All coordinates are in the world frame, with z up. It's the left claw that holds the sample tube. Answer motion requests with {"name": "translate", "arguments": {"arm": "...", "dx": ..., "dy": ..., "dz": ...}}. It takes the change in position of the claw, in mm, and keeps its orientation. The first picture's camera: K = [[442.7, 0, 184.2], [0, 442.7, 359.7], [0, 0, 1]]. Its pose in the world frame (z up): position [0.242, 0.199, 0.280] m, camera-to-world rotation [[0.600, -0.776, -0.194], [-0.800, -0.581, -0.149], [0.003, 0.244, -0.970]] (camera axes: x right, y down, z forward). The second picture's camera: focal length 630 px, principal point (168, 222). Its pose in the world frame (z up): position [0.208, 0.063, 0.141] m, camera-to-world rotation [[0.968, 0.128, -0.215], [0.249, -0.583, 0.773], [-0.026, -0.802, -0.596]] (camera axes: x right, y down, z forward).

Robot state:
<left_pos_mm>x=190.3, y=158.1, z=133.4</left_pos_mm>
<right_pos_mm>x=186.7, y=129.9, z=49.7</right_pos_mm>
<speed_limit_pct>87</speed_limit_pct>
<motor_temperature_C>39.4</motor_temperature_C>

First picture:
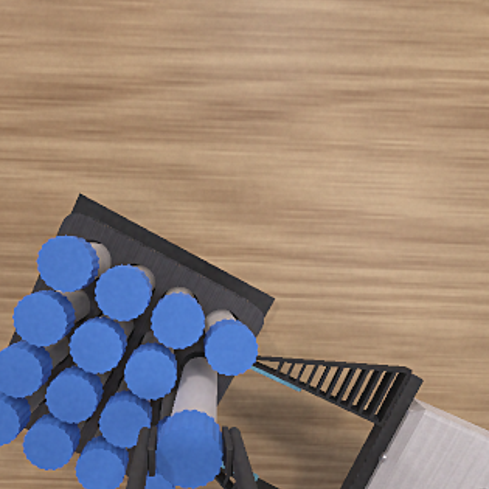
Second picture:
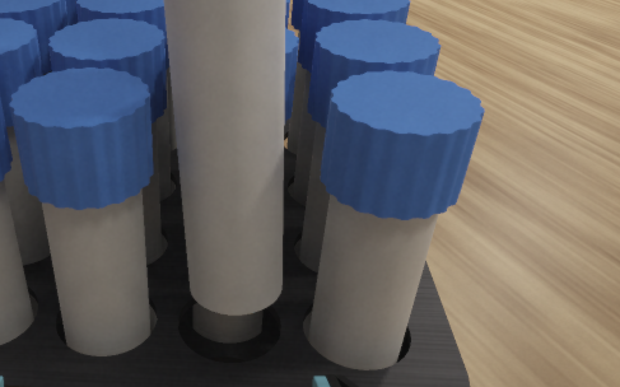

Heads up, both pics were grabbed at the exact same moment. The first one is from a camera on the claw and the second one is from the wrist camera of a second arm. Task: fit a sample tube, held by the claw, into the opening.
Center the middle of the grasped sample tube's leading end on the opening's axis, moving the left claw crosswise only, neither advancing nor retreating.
{"name": "translate", "arguments": {"arm": "left", "dx": -0.9, "dy": -0.5, "dz": 0.0}}

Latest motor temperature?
39.4 C

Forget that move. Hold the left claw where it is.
{"name": "translate", "arguments": {"arm": "left", "dx": 0.0, "dy": 0.0, "dz": 0.0}}
